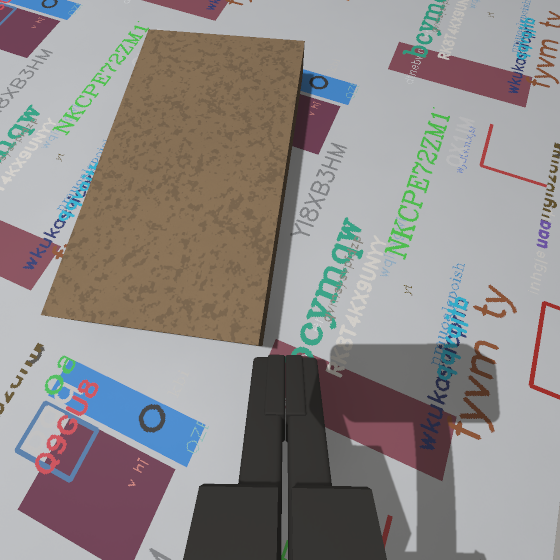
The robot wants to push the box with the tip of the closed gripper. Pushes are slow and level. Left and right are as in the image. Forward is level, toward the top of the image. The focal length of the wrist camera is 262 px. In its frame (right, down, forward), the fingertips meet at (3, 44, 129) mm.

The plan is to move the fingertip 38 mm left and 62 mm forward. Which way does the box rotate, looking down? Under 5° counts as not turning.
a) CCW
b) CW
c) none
b
